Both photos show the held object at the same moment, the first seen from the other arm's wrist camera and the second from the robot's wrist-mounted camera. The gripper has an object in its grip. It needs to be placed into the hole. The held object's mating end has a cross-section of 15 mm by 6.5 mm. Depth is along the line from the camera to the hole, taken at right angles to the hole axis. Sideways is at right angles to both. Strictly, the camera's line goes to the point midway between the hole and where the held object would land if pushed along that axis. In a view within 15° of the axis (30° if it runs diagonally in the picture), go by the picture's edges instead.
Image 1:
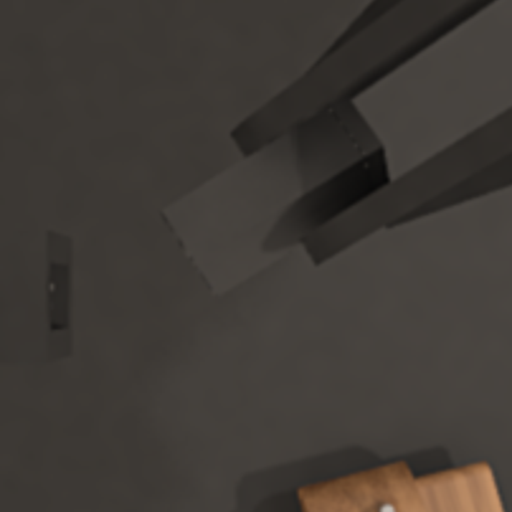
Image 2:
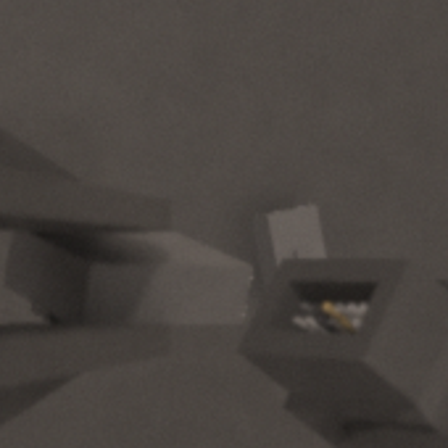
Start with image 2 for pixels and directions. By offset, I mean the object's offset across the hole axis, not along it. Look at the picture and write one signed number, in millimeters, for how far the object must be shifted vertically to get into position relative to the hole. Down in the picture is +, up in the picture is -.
-5.3 mm

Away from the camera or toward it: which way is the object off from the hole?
away

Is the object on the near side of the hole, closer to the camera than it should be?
No

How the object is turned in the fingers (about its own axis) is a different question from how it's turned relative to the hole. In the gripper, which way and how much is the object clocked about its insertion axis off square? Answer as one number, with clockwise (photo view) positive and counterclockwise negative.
15°

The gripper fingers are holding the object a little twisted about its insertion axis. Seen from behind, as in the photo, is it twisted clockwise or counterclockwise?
Clockwise

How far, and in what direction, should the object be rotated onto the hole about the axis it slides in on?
15 degrees counterclockwise

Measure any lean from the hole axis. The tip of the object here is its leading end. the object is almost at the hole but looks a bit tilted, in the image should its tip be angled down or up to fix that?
its tip should be angled down.

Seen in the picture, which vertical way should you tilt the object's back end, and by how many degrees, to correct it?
Up, 30°
